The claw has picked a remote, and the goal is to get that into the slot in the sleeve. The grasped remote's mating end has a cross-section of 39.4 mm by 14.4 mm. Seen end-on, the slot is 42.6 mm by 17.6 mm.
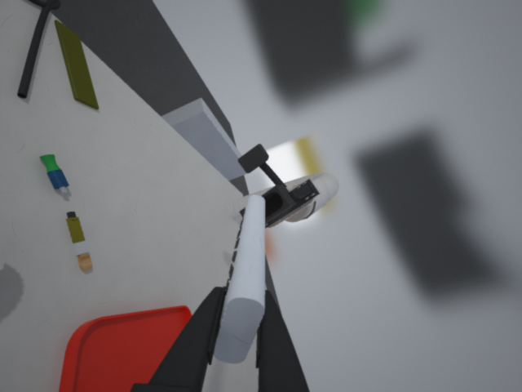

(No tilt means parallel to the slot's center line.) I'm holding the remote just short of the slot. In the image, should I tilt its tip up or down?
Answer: Down

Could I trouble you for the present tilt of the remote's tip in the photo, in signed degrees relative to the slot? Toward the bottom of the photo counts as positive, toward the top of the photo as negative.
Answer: -26°

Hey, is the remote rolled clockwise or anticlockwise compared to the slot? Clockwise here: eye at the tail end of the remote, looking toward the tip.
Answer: anticlockwise

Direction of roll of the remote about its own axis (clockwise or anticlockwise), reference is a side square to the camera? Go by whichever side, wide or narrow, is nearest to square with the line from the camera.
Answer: clockwise

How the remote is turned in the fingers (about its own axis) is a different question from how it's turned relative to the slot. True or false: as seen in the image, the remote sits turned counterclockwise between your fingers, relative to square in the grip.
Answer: False

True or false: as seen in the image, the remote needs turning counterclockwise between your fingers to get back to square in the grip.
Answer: True

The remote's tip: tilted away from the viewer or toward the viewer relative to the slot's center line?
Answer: away
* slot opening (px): (263, 208)
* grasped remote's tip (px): (251, 216)
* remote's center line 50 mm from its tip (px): (246, 255)
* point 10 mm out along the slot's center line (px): (259, 210)
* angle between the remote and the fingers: 0 deg
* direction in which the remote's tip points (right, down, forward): [0.03, -0.36, 0.93]

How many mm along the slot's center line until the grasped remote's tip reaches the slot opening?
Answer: Can't tell exactly at this size: roughly 24 to 45 mm. A closer look would help.
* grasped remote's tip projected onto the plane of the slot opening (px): (265, 212)
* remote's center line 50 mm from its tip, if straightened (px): (217, 226)
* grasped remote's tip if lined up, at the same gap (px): (249, 212)
